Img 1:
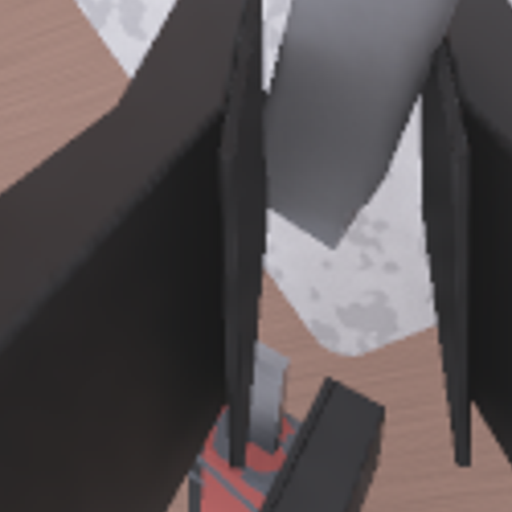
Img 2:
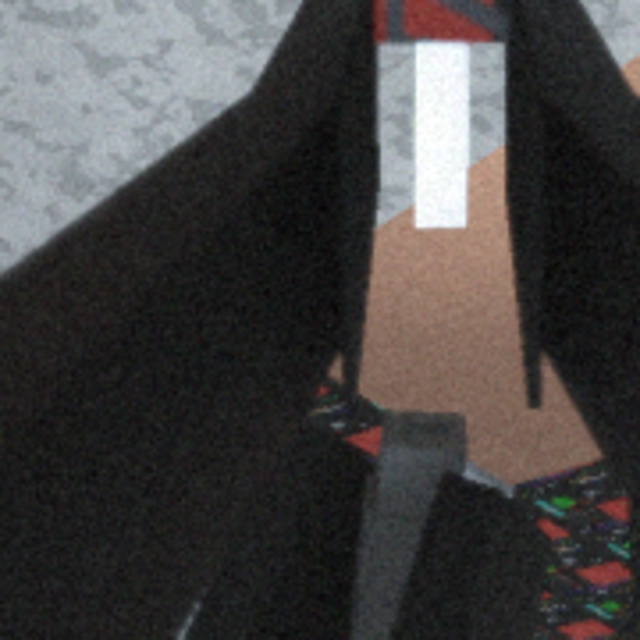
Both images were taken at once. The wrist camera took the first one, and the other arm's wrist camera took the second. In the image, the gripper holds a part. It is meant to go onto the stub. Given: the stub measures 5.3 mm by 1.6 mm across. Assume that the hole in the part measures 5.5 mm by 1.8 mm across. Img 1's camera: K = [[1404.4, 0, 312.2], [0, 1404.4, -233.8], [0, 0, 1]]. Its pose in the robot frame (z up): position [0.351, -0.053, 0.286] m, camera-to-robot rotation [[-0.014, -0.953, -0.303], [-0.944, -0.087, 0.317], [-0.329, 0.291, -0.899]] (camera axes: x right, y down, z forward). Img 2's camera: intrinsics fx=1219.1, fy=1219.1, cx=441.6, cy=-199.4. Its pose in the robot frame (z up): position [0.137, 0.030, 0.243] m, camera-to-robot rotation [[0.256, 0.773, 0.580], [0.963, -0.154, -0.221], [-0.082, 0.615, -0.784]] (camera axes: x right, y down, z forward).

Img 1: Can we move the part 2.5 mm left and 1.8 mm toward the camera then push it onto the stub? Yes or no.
No. Swing the part's tail end 5.7° left and 2.5° away from the camera, pivoting on its leading end. Then make that move, and guide it straight on.
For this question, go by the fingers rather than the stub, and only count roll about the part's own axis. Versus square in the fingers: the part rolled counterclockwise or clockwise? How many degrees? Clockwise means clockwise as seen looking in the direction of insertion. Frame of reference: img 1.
Clockwise, 31.0°
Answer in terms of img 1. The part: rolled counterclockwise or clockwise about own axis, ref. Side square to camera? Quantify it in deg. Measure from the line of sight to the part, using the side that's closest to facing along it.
Clockwise, 13.9°
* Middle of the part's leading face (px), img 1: (306, 200)
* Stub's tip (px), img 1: (265, 353)
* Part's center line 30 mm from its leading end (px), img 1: (365, 23)
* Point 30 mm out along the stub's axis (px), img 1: (279, 209)
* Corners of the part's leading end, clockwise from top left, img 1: (280, 151), (364, 204), (333, 252), (247, 196)
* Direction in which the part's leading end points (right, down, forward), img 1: [-0.16, 0.69, 0.71]
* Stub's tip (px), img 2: (440, 221)
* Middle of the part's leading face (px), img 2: (425, 429)
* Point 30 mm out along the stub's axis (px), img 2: (439, 454)
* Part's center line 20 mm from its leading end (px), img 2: (406, 567)
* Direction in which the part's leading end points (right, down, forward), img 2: [0.11, -0.96, -0.27]
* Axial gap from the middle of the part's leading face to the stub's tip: 29.0 mm
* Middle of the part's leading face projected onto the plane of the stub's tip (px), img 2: (425, 206)
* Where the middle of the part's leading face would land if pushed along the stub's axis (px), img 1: (289, 339)
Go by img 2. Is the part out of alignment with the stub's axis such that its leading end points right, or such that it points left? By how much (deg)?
Right, 6.2°
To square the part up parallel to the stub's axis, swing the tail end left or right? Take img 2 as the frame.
Right
